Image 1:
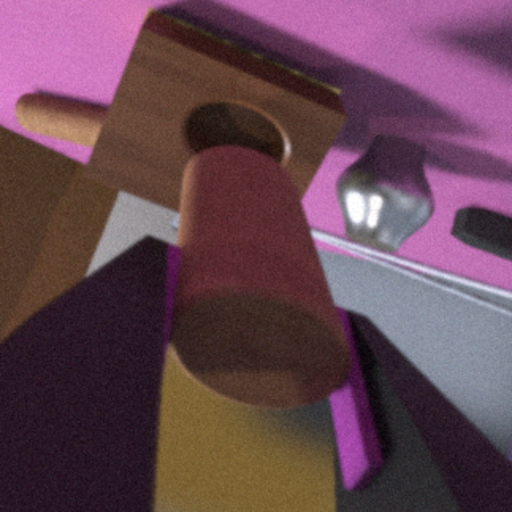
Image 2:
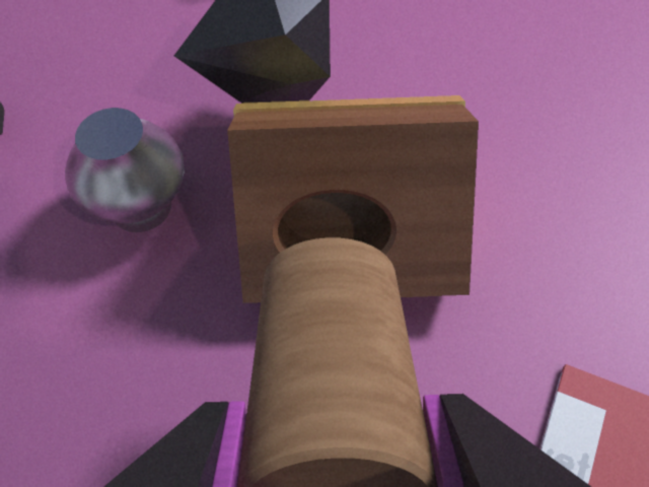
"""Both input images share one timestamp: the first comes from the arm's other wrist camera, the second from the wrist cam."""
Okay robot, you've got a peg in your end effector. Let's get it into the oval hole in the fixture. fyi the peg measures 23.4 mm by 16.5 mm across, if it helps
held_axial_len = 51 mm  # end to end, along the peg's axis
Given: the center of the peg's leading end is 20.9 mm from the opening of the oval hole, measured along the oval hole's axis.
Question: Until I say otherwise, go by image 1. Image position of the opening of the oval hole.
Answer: [235, 141]
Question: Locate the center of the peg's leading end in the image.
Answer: [241, 187]
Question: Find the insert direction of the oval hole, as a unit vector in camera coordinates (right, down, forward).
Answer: [0.00, -0.39, 0.92]
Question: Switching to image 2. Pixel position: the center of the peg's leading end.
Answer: [329, 276]
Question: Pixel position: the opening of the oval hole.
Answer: [334, 232]
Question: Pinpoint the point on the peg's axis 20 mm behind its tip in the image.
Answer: [332, 343]
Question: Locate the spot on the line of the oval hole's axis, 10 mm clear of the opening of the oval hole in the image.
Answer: [335, 252]
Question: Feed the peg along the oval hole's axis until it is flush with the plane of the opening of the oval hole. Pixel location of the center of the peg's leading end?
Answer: [327, 233]
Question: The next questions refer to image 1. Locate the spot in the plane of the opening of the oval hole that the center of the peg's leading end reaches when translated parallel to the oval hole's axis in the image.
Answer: [241, 143]
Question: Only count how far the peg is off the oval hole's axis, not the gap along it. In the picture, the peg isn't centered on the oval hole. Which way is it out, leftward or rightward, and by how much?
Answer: Rightward, 1.3 mm
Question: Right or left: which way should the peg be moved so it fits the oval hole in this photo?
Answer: left
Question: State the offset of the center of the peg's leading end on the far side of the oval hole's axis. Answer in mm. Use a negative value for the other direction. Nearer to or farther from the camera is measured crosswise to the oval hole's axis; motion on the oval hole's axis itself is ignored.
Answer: 0.6
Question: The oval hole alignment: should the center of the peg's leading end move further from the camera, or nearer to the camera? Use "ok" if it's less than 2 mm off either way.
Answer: ok
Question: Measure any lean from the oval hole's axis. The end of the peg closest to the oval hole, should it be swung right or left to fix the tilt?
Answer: It should be swung right.
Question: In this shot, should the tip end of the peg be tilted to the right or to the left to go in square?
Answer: It should be tilted to the right.
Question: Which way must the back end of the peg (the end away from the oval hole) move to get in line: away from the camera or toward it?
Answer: Away from the camera
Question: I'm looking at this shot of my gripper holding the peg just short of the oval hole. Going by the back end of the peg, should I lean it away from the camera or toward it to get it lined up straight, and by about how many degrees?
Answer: Away from the camera, 5°
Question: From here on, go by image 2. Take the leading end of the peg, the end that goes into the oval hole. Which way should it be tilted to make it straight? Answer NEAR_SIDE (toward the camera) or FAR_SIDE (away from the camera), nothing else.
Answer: FAR_SIDE
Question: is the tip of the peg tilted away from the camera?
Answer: no
